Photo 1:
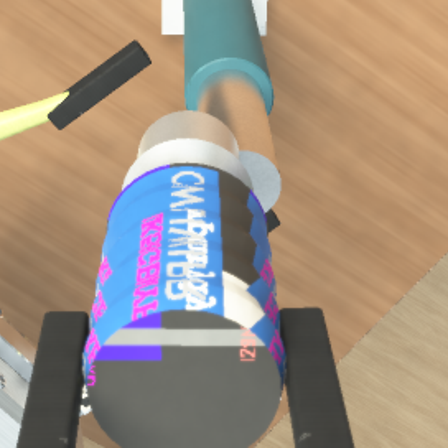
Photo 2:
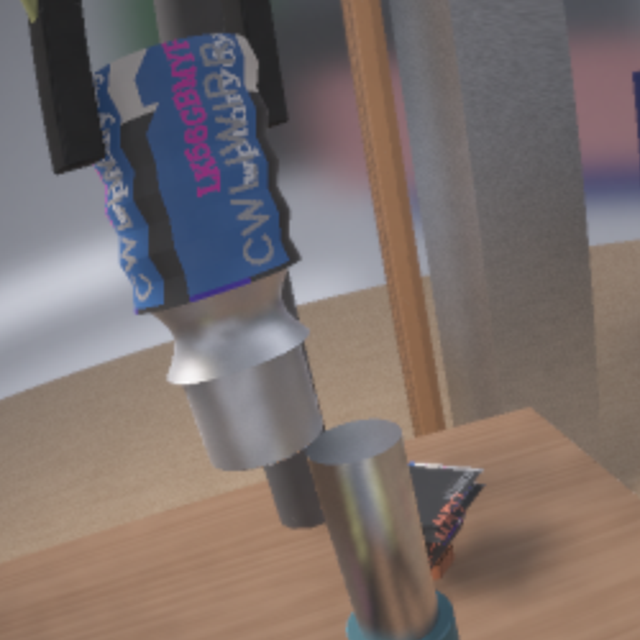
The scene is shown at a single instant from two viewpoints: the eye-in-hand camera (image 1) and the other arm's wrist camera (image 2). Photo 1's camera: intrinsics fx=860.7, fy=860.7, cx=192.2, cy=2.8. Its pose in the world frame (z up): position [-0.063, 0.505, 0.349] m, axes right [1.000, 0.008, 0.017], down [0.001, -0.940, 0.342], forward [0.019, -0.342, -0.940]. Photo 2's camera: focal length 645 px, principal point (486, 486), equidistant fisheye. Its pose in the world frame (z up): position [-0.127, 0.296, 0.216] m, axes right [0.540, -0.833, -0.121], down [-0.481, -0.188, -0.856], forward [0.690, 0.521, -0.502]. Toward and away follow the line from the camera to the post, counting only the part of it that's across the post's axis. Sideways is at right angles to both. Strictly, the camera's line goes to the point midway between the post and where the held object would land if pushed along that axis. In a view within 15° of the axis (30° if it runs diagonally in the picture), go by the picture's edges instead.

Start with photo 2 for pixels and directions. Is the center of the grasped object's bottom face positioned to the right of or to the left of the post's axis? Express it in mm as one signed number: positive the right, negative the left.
-17
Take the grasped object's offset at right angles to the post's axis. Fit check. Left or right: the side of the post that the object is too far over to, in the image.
Left
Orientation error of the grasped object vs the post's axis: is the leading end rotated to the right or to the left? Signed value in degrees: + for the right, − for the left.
+2
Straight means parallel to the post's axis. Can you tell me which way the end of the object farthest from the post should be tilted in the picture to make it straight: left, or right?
Right
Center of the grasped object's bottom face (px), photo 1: (188, 155)
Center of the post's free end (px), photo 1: (240, 186)
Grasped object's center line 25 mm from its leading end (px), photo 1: (187, 212)
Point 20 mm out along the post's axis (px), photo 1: (246, 233)
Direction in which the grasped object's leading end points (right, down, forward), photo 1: [0.00, -0.31, 0.95]
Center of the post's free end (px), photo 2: (353, 440)
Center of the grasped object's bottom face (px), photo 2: (266, 441)
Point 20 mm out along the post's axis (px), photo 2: (332, 348)
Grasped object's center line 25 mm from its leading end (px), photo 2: (229, 325)
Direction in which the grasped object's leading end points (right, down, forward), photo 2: [0.16, 0.85, 0.50]
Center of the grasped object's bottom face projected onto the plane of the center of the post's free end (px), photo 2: (272, 460)
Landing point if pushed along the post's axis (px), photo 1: (188, 146)
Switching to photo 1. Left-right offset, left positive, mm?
12 mm
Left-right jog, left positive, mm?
-12 mm
